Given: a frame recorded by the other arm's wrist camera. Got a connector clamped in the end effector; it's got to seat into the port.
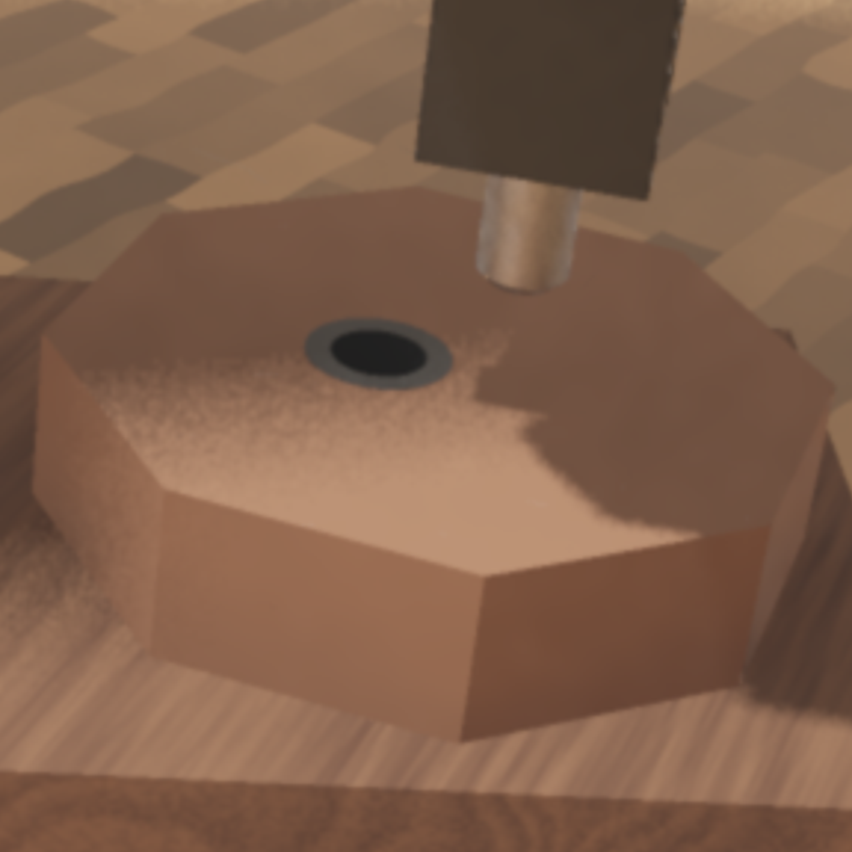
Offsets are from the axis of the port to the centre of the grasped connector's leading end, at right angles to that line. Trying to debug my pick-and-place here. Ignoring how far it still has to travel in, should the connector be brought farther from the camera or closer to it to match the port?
Farther
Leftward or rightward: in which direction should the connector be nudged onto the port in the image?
Leftward
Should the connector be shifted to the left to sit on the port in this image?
Yes
